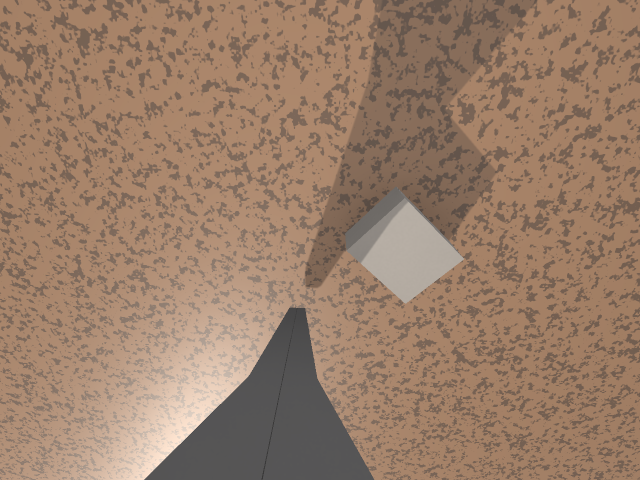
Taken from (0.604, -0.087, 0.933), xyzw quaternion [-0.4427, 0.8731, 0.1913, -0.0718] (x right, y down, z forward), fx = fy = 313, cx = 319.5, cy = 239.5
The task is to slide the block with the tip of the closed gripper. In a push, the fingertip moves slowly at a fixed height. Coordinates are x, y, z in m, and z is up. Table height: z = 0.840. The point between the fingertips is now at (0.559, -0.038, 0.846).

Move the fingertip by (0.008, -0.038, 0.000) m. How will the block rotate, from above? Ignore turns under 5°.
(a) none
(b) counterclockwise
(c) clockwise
c

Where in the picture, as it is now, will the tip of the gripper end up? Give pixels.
(381, 235)

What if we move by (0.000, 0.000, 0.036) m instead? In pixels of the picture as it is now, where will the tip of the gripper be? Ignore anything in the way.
(281, 409)
